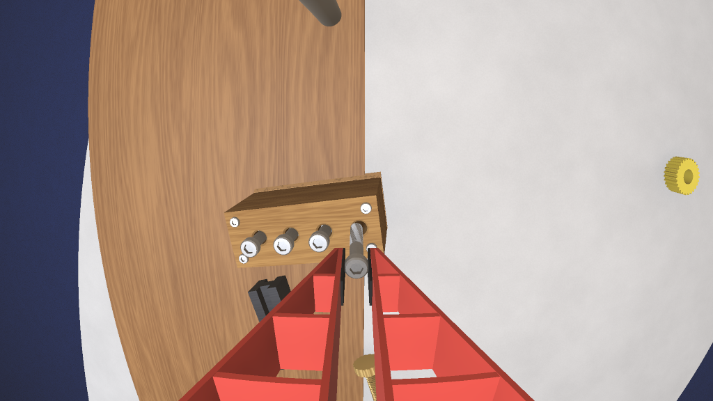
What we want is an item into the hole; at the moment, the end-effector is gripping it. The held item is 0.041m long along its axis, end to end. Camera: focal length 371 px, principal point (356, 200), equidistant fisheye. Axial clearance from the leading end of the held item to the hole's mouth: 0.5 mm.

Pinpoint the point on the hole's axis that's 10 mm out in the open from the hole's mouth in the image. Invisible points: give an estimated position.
(357, 235)
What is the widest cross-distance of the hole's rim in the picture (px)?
15
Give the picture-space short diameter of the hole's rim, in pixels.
14
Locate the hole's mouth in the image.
(359, 228)
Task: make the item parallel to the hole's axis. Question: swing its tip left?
no
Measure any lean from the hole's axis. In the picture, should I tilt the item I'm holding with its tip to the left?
No
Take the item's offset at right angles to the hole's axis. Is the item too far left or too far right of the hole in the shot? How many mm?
Left, 1.5 mm
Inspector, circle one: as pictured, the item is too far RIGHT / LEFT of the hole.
Left
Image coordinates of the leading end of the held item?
(356, 228)
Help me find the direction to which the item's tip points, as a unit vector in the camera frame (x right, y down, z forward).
[0.00, -0.31, 0.95]
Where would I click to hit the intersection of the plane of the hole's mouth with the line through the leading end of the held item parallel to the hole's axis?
(356, 227)
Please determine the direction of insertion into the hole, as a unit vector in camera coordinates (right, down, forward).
[0.11, -0.26, 0.96]
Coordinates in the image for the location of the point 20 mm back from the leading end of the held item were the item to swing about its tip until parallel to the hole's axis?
(351, 243)
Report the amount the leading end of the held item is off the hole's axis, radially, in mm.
1.5
